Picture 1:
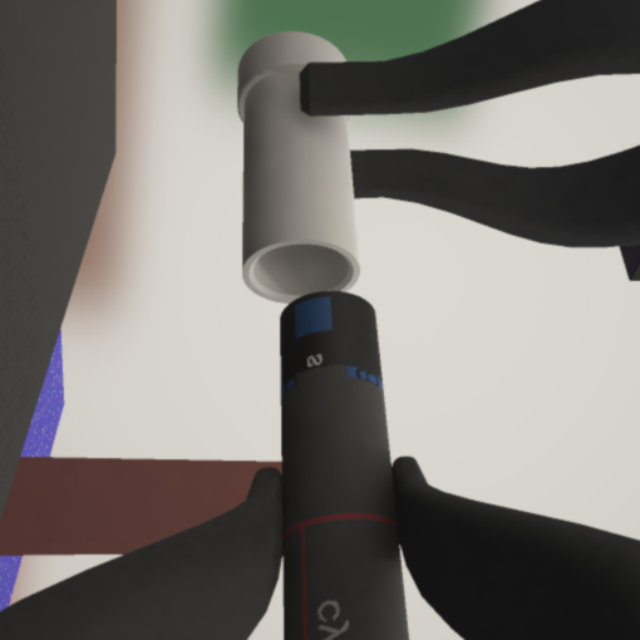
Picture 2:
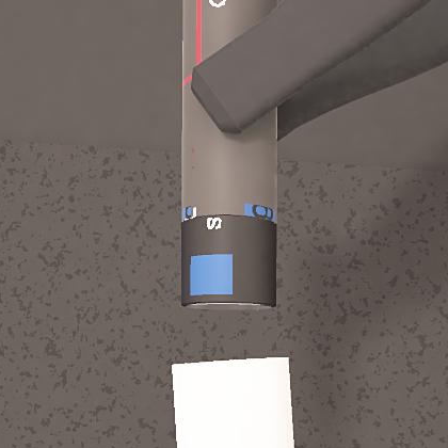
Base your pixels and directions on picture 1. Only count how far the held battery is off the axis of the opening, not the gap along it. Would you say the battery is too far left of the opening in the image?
No
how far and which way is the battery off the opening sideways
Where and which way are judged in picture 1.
5 mm right
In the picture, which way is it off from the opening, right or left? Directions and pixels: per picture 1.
right
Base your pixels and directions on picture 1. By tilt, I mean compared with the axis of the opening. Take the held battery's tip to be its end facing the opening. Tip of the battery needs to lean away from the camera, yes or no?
No
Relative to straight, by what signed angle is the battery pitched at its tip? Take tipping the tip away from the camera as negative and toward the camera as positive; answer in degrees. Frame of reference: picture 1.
-4°
